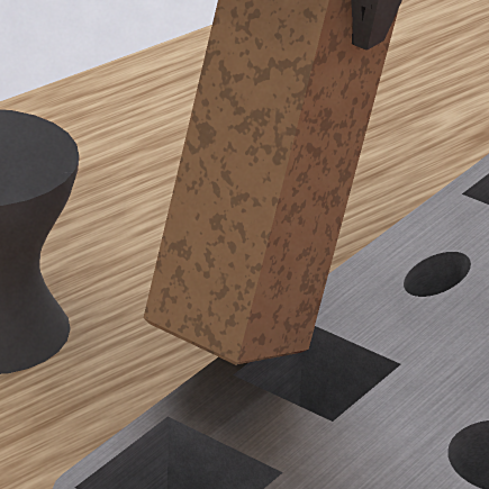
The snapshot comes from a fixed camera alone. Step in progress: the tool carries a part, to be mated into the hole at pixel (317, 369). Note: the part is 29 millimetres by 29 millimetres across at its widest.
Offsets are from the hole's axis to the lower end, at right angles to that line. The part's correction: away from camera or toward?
Toward the camera.
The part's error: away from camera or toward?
Away from the camera.
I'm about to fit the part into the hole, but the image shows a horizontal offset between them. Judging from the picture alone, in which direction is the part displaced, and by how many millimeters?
Left, 22.5 mm.
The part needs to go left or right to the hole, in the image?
Right
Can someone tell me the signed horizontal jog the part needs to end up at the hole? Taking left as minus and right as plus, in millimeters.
+22.5 mm
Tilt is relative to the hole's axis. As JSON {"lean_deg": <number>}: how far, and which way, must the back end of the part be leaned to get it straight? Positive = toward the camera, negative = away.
{"lean_deg": 18}
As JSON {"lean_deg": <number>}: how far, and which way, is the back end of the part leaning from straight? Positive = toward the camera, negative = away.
{"lean_deg": -18}
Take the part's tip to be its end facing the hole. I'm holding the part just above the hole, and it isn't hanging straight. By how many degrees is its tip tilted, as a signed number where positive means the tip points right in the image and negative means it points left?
-12°
